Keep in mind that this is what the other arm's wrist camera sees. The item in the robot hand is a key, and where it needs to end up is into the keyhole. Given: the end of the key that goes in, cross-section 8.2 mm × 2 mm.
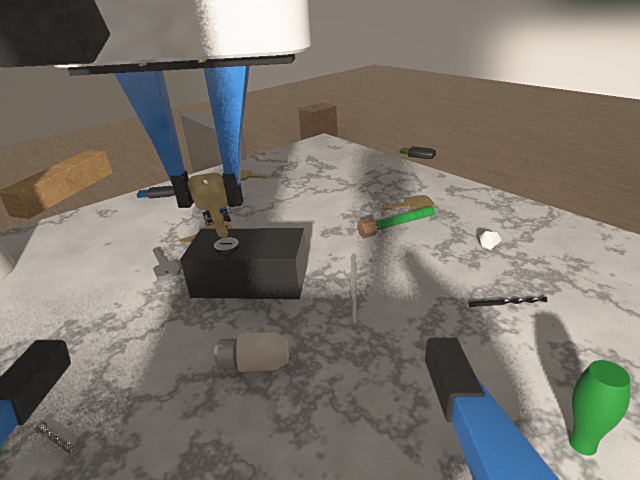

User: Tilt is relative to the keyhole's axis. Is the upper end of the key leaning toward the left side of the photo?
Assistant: Yes
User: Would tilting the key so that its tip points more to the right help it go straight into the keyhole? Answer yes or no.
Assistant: no
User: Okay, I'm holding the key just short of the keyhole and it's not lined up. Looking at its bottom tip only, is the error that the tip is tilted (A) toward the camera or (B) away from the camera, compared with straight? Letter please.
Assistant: A
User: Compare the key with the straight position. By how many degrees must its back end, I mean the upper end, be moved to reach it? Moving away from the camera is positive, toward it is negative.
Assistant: -3°
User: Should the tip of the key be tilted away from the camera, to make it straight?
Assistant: Yes
